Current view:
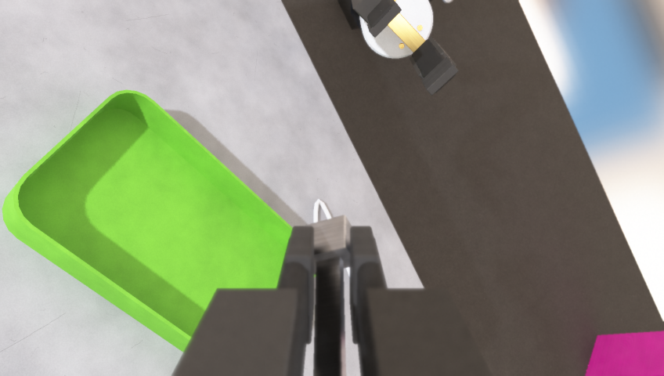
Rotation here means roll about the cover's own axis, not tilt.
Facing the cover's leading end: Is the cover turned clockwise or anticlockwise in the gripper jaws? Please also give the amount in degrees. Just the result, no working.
clockwise, 22°
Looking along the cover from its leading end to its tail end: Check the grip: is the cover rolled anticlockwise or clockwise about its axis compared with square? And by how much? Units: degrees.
clockwise, 22°
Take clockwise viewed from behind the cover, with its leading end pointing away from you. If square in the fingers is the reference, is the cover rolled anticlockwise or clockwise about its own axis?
anticlockwise
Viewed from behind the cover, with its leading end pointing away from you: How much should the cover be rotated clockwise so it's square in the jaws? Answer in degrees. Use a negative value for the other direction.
+22
